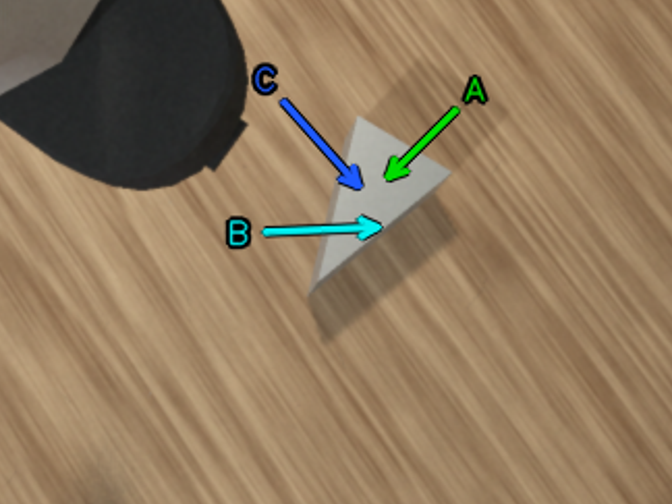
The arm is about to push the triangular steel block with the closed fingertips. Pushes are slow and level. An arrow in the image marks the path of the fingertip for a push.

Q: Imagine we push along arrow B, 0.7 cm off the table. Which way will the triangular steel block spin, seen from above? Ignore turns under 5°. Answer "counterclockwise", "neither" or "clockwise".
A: counterclockwise
